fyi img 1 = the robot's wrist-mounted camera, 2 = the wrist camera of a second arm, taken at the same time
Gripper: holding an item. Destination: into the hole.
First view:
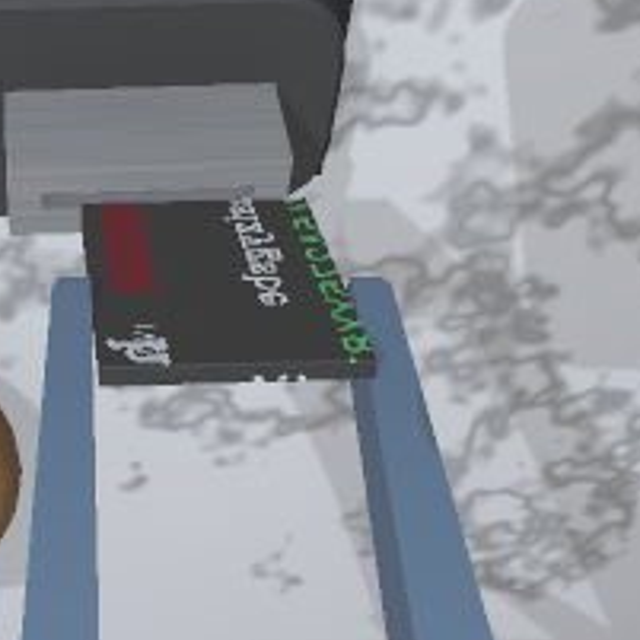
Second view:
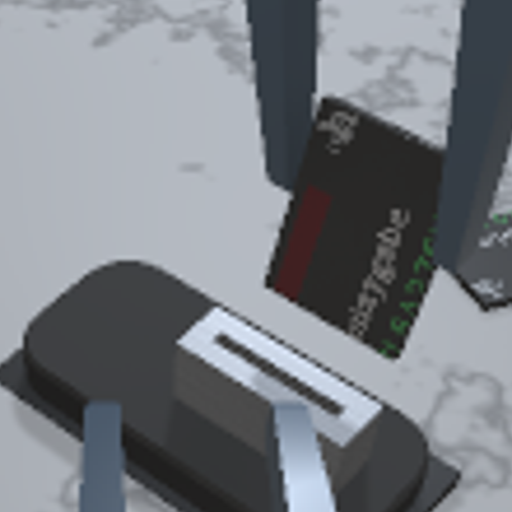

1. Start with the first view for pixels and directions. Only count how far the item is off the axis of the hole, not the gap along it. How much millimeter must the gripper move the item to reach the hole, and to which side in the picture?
4.7 mm to the left
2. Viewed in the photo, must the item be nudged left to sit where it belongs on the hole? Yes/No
Yes
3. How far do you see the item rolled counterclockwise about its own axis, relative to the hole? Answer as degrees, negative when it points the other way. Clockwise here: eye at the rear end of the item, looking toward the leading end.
-1
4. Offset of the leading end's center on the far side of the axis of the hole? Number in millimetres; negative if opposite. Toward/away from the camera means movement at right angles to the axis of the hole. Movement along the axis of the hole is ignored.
-6.1
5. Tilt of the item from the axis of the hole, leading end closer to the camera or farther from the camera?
farther
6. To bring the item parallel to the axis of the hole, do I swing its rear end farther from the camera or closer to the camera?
farther
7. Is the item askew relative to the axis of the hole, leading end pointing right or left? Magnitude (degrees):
2 degrees left
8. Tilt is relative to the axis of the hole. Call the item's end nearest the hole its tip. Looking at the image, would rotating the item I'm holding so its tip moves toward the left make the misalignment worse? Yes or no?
Yes
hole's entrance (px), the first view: (147, 198)
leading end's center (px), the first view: (192, 208)
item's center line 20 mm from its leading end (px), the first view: (218, 303)
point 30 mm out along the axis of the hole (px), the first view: (174, 401)
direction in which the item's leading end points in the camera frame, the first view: [-0.03, -0.51, 0.86]
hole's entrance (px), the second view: (277, 373)
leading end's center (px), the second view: (329, 321)
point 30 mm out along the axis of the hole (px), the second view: (299, 233)
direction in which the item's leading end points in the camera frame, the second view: [-0.14, 0.76, 0.64]
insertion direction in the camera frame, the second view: [0.05, 0.61, 0.79]
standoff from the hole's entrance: 9.2 mm
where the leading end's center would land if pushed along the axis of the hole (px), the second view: (321, 360)
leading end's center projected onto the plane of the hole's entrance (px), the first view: (183, 152)
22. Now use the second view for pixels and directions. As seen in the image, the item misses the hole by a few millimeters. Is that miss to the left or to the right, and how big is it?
To the right, 6.5 mm
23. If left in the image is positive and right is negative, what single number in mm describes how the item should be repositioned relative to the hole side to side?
+6.5 mm
